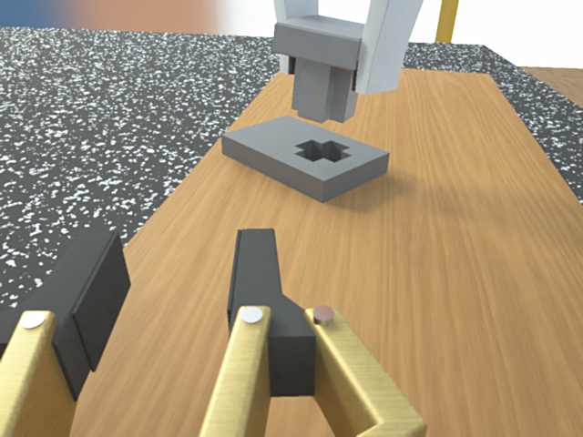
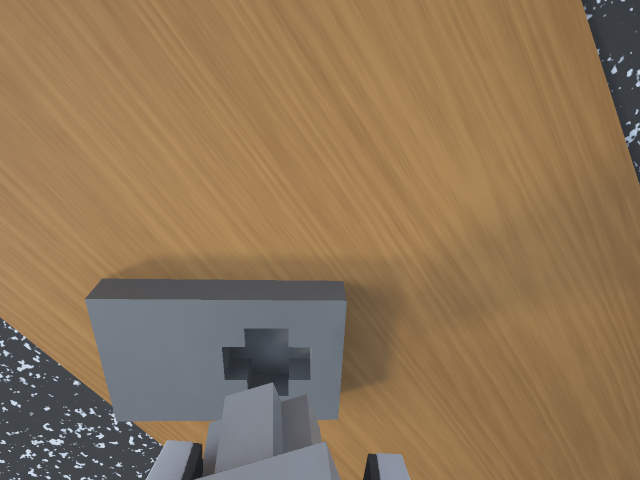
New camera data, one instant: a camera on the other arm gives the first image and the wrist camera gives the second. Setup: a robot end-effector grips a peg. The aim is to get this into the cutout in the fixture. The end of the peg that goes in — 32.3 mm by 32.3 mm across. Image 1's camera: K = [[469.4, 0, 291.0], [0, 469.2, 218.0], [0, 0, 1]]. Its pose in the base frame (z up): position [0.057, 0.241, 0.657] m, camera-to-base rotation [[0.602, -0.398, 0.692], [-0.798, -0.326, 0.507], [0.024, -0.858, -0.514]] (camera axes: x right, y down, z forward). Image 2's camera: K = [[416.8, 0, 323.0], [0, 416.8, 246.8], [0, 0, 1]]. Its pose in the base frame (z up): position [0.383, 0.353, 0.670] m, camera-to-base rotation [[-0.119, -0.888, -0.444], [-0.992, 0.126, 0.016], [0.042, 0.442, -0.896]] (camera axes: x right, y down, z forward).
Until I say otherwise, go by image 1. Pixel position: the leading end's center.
x=322, y=112
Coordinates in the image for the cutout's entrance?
x=322, y=150
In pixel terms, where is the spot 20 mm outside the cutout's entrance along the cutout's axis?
x=324, y=118
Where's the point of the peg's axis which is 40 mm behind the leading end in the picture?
x=332, y=38
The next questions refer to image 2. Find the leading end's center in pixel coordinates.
x=265, y=423
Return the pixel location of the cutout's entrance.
x=267, y=363
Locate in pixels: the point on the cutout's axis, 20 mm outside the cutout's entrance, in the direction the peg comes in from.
x=262, y=405
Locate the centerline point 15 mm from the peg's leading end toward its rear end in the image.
x=265, y=463
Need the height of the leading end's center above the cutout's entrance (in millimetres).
24.1 mm
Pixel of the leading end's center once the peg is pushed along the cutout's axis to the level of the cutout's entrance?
x=271, y=371
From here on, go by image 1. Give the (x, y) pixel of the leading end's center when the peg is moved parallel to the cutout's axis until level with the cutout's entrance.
x=320, y=152
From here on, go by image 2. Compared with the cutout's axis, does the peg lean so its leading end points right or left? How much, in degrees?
Left, 4 deg
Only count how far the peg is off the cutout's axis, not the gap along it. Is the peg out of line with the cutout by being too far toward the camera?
No
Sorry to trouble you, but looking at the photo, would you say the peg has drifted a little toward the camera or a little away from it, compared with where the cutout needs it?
away
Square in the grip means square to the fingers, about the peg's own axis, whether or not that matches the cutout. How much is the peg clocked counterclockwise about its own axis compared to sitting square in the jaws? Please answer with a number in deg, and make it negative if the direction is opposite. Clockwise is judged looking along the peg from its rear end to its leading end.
21
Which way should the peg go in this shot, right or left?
It should go left.
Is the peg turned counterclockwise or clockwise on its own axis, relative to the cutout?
Counterclockwise
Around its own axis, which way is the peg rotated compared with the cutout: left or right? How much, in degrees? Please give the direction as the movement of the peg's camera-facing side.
Left, 17 deg
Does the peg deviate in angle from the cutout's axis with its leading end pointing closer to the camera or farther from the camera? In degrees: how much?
Farther, 2 deg
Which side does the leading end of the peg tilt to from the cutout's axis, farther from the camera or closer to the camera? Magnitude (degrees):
Farther, 2 deg
